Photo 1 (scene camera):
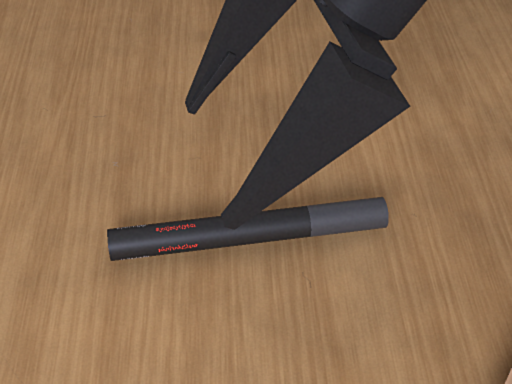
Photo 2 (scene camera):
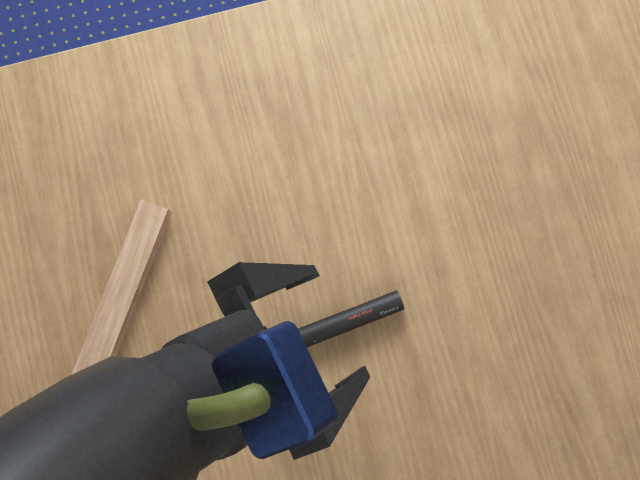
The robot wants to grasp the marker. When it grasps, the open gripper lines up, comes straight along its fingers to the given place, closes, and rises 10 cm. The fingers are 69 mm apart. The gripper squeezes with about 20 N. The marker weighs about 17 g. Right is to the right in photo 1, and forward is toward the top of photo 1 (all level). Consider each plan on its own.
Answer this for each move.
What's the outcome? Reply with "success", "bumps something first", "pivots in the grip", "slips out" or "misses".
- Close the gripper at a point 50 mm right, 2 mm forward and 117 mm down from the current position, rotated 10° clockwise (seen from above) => bumps something first
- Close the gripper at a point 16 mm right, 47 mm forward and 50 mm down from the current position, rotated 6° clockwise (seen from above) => bumps something first
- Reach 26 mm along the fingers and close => misses
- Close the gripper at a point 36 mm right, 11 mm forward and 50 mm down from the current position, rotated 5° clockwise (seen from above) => success
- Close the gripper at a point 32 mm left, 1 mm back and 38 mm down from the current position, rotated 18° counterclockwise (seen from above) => misses
